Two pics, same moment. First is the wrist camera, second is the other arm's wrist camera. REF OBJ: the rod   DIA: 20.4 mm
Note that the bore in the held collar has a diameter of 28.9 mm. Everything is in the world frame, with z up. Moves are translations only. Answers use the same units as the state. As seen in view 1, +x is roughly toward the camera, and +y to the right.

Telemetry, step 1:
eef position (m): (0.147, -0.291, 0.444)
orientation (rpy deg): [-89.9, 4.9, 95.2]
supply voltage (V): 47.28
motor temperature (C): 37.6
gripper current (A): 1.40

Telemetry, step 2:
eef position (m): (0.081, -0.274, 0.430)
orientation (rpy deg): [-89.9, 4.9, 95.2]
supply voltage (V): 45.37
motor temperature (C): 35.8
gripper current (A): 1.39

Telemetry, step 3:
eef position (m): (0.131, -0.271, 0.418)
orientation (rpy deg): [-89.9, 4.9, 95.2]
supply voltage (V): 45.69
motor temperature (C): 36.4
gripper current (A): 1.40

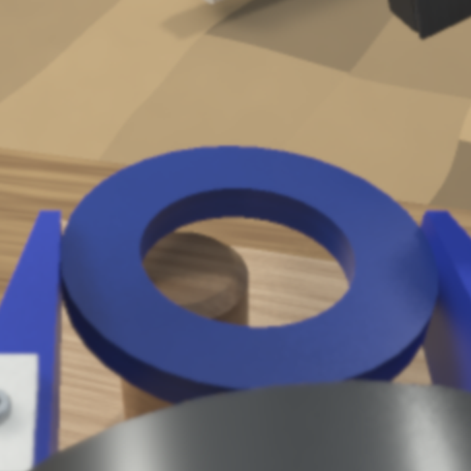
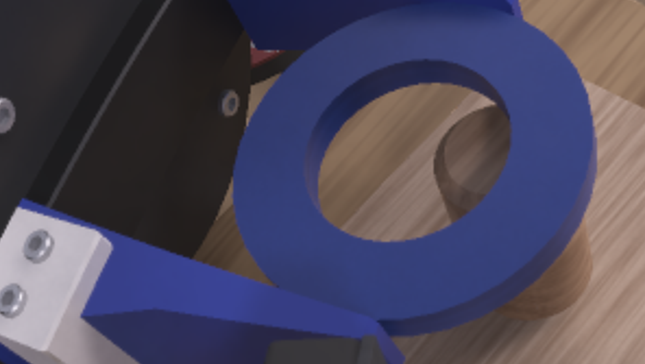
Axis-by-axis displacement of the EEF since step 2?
(0.050, 0.003, -0.012)

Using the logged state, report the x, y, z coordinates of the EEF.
(0.131, -0.271, 0.418)

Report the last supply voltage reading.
45.69 V

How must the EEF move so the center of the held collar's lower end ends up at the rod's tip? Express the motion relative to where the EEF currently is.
(-0.008, -0.009, -0.004)
